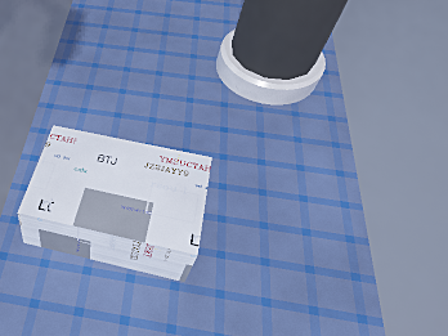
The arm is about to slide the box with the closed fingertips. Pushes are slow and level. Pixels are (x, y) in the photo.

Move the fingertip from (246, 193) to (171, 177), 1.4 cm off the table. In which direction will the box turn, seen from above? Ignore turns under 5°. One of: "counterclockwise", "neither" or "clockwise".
counterclockwise
